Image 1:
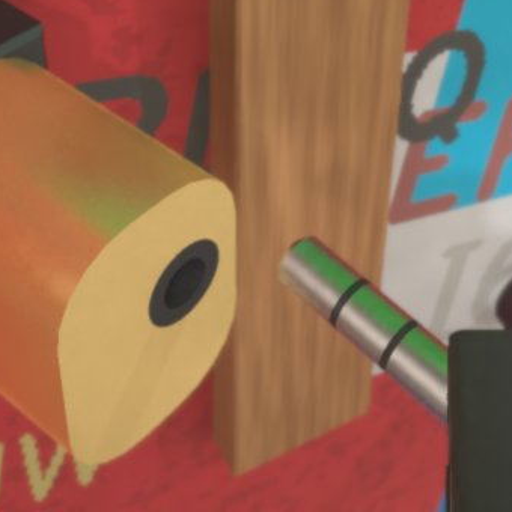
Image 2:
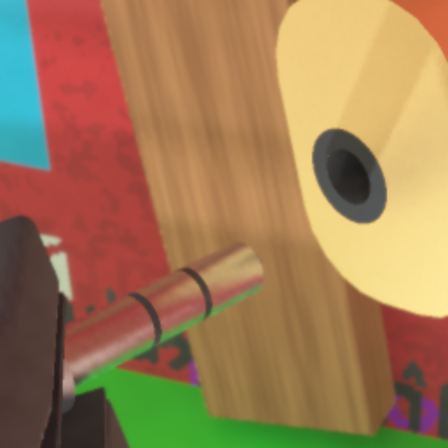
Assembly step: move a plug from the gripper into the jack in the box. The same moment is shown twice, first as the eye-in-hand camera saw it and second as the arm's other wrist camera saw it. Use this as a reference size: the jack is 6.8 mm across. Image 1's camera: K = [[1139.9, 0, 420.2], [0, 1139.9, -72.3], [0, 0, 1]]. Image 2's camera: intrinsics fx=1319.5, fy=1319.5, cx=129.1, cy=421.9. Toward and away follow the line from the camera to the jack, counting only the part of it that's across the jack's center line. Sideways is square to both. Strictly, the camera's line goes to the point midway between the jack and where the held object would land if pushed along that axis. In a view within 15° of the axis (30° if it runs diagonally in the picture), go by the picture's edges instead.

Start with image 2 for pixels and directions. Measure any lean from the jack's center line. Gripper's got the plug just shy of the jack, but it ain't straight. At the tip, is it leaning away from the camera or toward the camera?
Away
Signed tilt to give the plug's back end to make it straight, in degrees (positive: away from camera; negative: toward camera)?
+6°
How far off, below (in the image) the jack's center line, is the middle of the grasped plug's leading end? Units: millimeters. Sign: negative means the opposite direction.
3
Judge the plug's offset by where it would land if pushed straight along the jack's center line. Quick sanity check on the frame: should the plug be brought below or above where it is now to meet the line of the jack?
Above
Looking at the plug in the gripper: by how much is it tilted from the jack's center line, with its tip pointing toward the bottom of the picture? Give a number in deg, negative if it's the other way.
3
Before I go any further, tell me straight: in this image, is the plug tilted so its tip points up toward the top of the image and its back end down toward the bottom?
No
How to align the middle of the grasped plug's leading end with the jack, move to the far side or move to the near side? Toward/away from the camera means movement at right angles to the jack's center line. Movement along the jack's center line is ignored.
Near side
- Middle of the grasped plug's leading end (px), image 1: (292, 254)
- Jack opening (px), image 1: (184, 282)
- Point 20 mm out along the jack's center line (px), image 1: (311, 372)
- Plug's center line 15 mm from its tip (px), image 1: (388, 335)
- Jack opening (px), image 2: (348, 176)
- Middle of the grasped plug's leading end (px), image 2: (249, 264)
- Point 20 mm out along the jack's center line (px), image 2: (215, 255)
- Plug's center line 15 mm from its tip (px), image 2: (152, 314)
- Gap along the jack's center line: 11 mm
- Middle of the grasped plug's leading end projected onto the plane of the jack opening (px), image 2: (319, 223)
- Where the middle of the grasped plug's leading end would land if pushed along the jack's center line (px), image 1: (223, 208)
